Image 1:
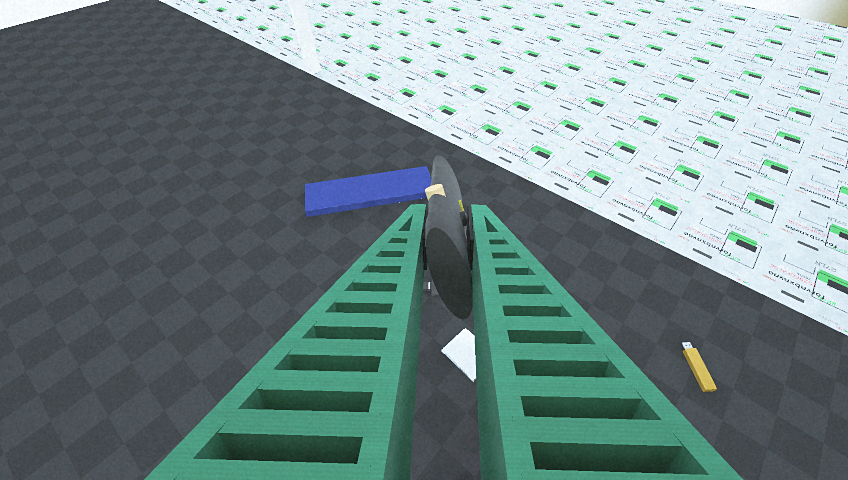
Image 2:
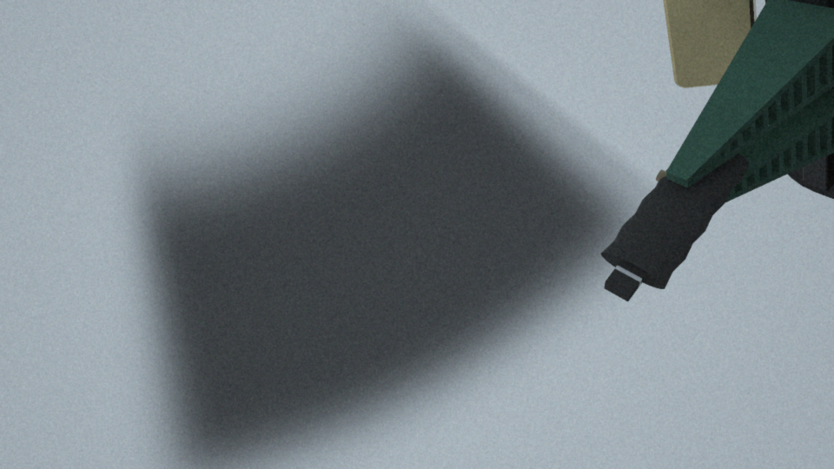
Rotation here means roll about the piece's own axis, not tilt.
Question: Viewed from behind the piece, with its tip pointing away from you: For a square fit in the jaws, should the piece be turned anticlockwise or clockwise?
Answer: Clockwise
